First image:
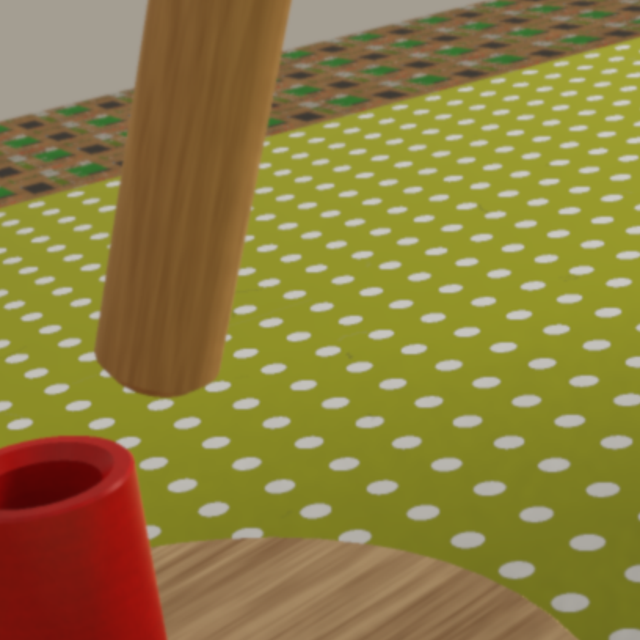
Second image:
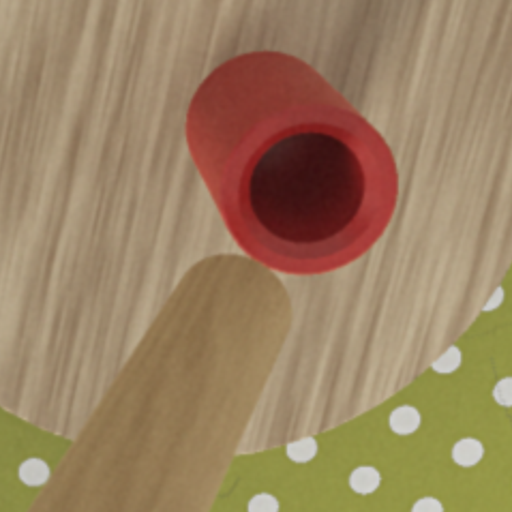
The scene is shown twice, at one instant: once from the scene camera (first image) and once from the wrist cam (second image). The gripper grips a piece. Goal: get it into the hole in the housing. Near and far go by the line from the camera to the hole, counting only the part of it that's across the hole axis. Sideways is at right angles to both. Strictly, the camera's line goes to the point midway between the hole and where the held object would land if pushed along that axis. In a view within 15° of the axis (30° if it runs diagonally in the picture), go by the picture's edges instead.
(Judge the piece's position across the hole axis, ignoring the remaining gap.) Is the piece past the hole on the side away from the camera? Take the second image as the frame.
Yes
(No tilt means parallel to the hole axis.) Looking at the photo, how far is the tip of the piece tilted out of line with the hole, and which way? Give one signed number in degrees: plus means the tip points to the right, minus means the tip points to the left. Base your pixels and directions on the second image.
19°
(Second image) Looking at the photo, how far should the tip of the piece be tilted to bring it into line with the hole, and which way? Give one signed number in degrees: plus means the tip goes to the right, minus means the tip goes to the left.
-19°
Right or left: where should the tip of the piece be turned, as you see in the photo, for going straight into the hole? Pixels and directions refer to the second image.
left
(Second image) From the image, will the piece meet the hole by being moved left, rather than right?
No
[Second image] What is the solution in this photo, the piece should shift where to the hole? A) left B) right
B
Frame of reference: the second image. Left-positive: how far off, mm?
15.4 mm
